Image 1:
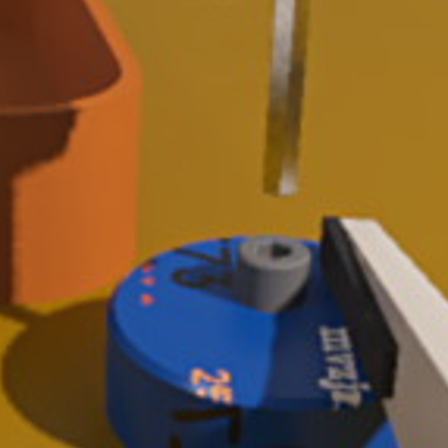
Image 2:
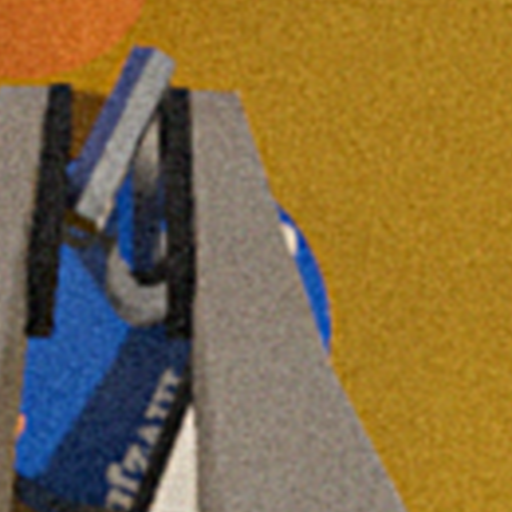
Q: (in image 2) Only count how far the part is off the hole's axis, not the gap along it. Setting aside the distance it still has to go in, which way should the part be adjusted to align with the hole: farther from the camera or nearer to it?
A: Farther
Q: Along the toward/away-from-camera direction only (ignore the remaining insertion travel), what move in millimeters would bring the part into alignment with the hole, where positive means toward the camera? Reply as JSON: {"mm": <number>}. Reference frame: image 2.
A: {"mm": -1.9}
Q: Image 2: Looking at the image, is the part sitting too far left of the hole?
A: Yes
